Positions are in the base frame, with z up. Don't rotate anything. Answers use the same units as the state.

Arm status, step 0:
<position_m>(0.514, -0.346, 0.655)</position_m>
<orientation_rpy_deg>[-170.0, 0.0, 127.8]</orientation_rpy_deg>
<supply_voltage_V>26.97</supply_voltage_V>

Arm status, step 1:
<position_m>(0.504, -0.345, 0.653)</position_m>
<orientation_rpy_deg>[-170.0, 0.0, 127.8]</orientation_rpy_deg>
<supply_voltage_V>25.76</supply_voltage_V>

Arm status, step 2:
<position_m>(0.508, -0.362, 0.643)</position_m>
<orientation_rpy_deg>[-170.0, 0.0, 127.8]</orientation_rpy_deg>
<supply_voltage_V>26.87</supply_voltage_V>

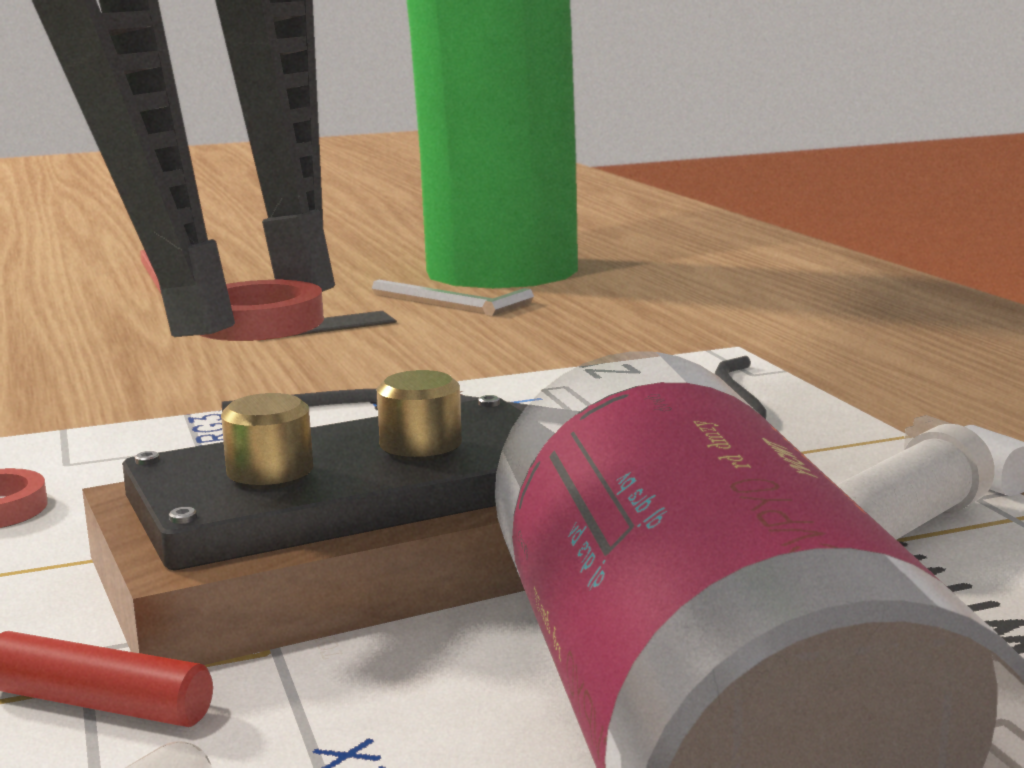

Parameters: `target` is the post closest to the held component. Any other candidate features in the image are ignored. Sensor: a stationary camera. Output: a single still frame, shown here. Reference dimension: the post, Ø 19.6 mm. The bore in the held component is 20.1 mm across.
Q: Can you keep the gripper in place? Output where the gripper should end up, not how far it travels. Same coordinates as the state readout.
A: (0.508, -0.362, 0.643)
